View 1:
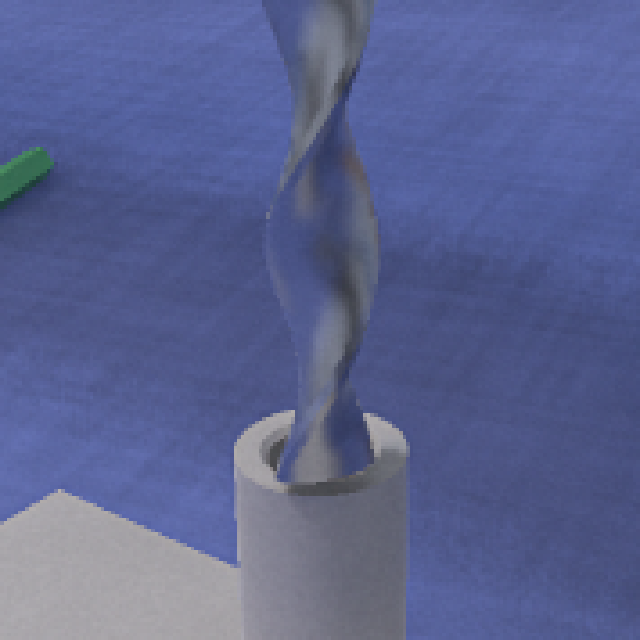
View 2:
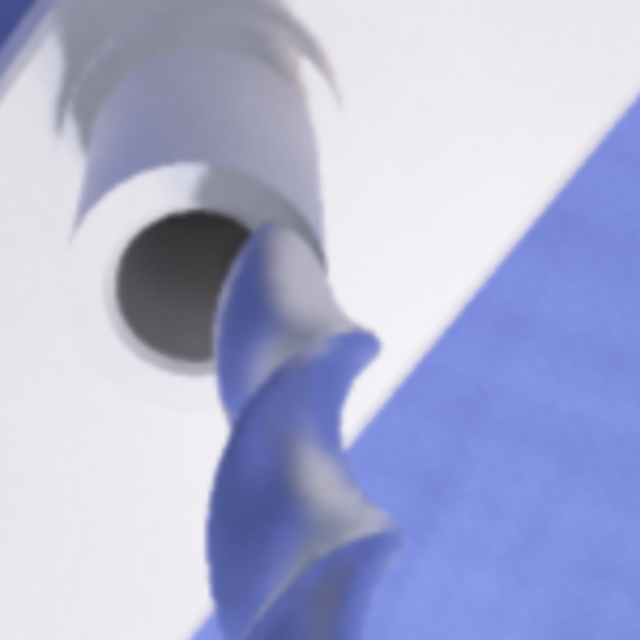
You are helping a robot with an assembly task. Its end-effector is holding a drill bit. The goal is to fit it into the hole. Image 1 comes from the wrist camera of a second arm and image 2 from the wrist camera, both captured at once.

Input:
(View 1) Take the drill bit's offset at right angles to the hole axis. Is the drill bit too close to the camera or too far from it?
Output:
Too close
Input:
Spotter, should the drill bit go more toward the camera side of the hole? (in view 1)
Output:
No
